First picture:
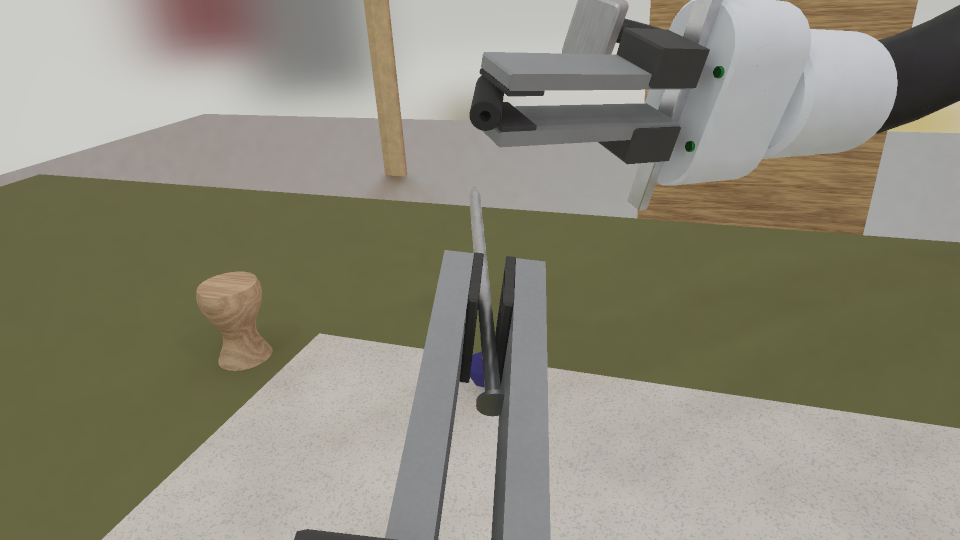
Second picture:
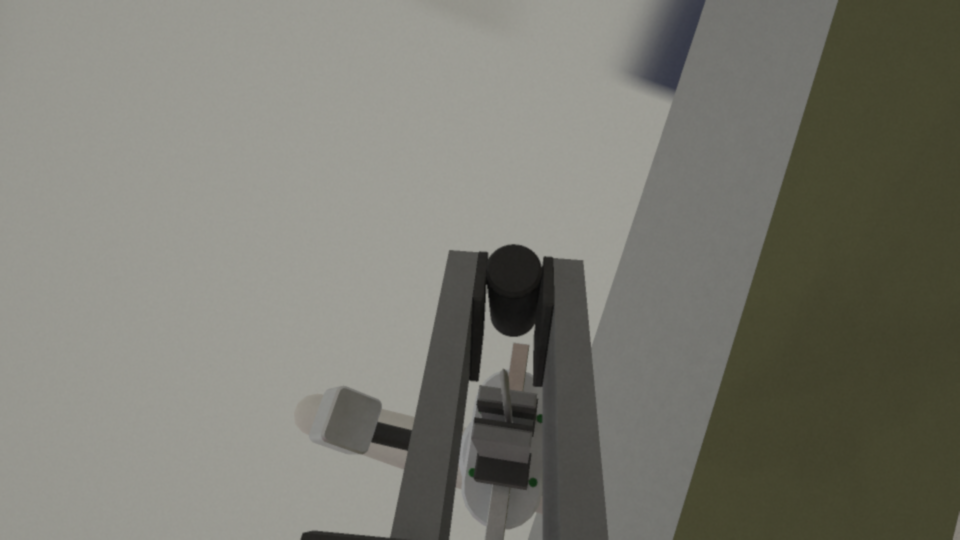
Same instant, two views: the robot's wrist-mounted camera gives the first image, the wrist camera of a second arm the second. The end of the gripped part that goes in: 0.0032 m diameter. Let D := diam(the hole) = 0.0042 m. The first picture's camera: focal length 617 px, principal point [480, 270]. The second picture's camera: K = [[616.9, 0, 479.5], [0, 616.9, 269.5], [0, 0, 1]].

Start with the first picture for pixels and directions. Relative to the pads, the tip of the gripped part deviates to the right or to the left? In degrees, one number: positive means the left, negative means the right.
8
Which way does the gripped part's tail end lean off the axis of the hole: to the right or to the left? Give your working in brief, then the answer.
Tip at [473, 186]
50 mm back along its center line: [485, 307]
If it were straight, that would be at [455, 297]
The difference has a component of 31.3 px to the right
At about 4.5 px/mm, that's 31.3 / 4.5 = 7.0 mm
Its tail end leans asin(7.0 / 50) = 8° that way, so its tip points to the left
Answer: right
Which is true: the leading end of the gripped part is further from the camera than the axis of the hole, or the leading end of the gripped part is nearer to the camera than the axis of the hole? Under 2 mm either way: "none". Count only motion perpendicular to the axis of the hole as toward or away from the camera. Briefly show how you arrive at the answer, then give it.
The first picture: tip at [473, 186], hole at [485, 116]
The second picture: tip at [503, 368], hole at [513, 315]
Let g be the gap along the axis, d the offset away from the first picture's camera, and s the offset to the right in the first picture
s ≈ 0.1 mm
In the first picture it looks 19.7 mm out along the axis: 0.39 g + 0.92 d = 19.7
In the second picture it looks -3.4 mm across the axis (right is positive): 1.0 d - 0.07 s = -3.4
Solving: g = 58.5 mm, d = -3.4 mm
Answer: nearer
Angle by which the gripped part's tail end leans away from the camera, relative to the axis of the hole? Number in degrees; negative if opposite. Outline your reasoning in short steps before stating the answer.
If it were straight, the gripped part would be seen about 30° from end-on
It's seen about 33° from end-on
Its tail end leans 33 - 30 = 3° further from the camera, so its tip points nearer to the camera
Answer: 3
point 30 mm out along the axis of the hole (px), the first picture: [479, 153]
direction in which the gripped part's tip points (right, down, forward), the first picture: [-0.06, -0.65, 0.76]
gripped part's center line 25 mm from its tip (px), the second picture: [506, 394]
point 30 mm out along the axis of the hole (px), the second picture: [513, 347]
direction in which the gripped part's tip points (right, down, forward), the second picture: [-0.07, -0.51, -0.86]
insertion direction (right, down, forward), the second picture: [-0.05, -0.38, -0.92]
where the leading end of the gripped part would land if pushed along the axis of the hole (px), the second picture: [500, 314]
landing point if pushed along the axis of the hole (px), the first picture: [486, 107]
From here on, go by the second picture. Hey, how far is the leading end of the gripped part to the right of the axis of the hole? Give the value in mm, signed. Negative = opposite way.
-3.3
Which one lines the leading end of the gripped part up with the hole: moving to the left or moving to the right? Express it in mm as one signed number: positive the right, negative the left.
3.3
